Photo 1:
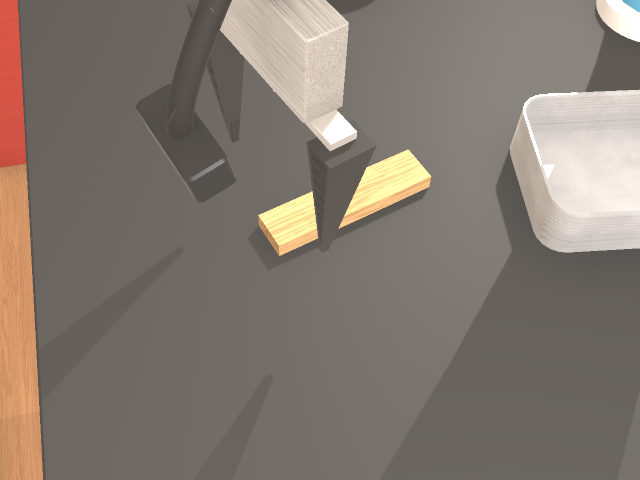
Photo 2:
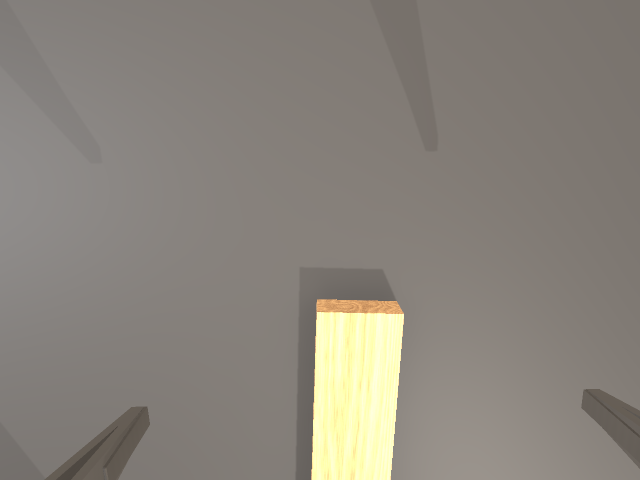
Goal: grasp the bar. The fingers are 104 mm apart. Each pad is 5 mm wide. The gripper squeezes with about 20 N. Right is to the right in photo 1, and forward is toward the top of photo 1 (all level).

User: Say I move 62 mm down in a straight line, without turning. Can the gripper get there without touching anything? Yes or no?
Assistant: No
